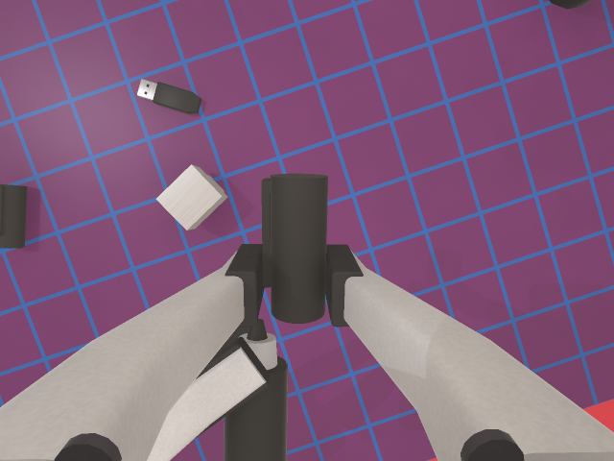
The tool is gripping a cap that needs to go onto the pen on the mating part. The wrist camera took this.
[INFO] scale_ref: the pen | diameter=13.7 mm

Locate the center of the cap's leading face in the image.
[298, 312]

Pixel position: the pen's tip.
[257, 320]

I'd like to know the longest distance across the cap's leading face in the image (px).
54

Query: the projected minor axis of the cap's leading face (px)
23

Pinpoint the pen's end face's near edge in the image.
[256, 322]

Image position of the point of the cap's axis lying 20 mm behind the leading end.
[298, 251]

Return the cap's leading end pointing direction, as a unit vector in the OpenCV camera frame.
[-0.01, 0.98, 0.22]

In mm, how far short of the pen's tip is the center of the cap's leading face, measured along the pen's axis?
3.8 mm

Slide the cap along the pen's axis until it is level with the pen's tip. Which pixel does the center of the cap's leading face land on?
[297, 323]

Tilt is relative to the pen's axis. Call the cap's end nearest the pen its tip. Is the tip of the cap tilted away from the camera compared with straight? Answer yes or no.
yes

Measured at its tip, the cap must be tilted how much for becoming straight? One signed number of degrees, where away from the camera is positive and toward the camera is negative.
-11°

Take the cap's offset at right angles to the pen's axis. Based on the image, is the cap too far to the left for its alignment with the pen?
No

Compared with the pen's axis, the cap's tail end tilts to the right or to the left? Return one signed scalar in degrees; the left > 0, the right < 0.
1

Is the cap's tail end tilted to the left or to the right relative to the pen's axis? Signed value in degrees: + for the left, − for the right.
1

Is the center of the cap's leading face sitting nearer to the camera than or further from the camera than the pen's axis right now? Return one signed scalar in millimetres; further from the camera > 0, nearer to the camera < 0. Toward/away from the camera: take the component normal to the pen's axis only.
-4.2

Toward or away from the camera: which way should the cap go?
Away from the camera
